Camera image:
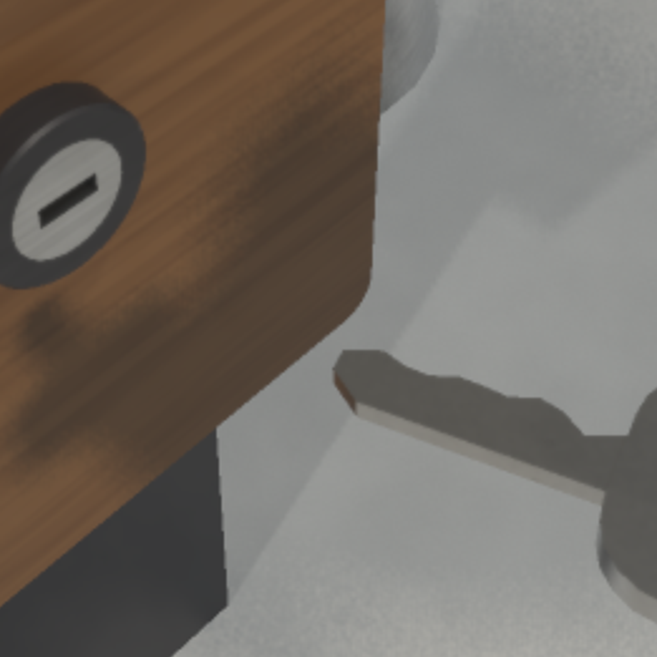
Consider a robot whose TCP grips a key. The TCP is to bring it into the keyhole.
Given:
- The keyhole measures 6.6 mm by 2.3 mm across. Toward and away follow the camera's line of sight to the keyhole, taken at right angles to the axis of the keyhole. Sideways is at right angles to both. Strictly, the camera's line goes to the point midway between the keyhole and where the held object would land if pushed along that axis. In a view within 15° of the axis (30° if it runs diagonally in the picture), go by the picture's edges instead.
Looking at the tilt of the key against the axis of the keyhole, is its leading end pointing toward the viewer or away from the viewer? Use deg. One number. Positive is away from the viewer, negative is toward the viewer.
-8
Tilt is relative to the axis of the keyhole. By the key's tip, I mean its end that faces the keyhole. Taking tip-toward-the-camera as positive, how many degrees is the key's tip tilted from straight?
8 degrees
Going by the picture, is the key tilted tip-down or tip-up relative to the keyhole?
tip-down
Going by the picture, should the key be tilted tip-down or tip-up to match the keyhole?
tip-up
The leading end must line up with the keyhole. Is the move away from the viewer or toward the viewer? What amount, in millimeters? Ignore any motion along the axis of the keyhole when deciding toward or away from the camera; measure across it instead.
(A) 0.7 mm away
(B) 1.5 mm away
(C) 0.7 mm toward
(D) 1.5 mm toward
D
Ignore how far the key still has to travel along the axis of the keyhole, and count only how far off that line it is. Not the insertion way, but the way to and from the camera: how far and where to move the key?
1.5 mm closer to the camera
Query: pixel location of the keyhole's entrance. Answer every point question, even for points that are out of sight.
x=68, y=200
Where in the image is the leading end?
x=338, y=367
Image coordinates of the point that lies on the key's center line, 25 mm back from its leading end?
x=644, y=475
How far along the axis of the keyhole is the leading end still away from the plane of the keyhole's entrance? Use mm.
29.5 mm
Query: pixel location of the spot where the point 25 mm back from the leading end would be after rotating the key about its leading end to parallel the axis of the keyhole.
x=592, y=561
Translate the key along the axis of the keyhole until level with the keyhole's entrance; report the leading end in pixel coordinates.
x=95, y=181
